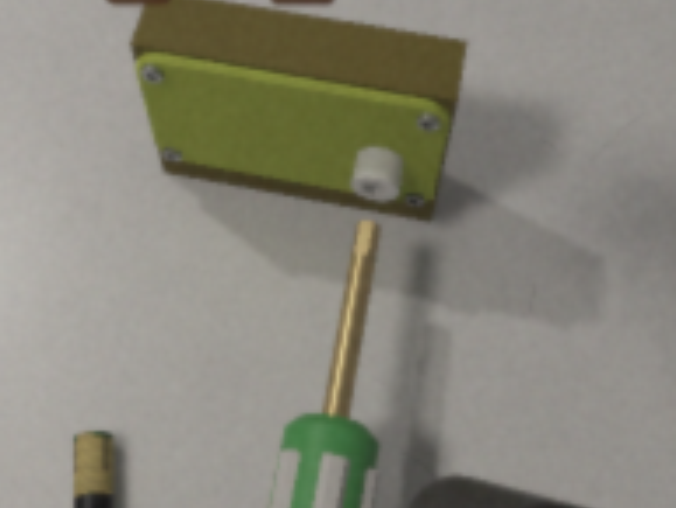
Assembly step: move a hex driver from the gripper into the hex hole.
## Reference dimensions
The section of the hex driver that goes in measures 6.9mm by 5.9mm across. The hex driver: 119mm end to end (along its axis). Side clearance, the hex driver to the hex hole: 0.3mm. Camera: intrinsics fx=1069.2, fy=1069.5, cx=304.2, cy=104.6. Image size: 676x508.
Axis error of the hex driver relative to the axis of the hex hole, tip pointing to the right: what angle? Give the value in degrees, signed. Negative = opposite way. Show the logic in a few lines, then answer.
Tip at (368, 224)
50 mm back along its center line: (336, 409)
If it were straight, that would be at (332, 408)
The difference has a component of 3.7 px to the right
At about 4.13 px/mm, that's 3.7 / 4.13 = 0.9 mm
Its tail end leans asin(0.9 / 50) = 1° that way, so its tip points to the left
Answer: -1
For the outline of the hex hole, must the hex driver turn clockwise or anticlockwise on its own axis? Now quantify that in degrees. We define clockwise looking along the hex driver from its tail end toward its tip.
Hard to tell from this view: somewhere between 11 degrees clockwise and 52 degrees anticlockwise. A closer look or another angle would help.
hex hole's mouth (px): (374, 189)
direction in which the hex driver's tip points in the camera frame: [0.19, -0.84, 0.50]
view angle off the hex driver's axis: 65 degrees
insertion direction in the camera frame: [0.21, -0.84, 0.50]
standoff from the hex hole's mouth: 8.6 mm
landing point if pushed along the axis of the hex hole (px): (374, 196)
